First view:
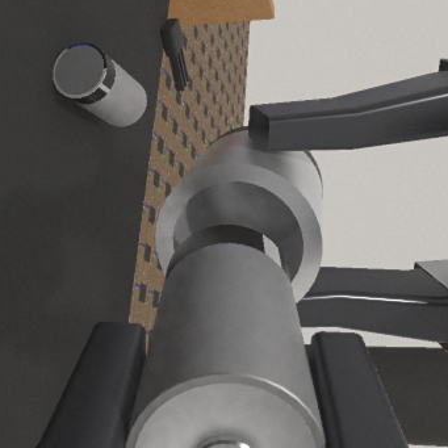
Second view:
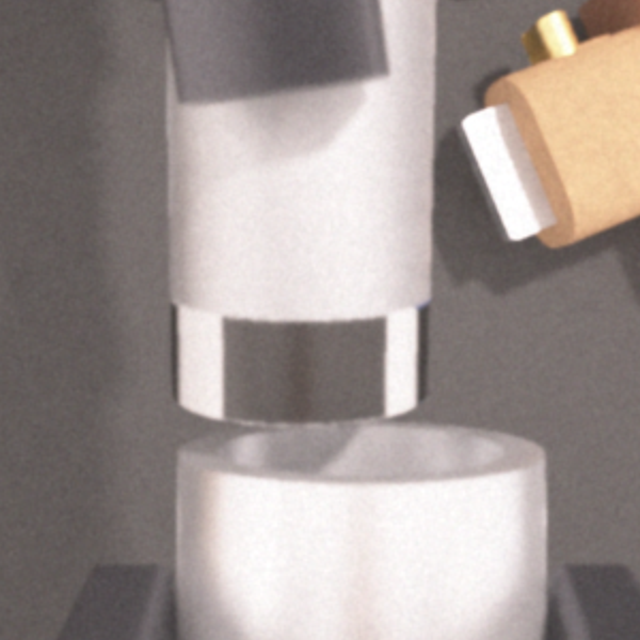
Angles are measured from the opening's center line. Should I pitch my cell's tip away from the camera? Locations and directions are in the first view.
No.
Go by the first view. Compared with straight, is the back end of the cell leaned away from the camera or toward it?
Toward the camera
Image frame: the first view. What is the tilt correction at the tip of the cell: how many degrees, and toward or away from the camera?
3° toward the camera
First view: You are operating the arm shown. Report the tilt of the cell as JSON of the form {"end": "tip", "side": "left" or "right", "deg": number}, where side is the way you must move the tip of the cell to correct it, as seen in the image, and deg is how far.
{"end": "tip", "side": "right", "deg": 8}
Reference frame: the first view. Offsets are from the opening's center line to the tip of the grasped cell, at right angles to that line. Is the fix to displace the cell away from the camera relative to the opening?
No
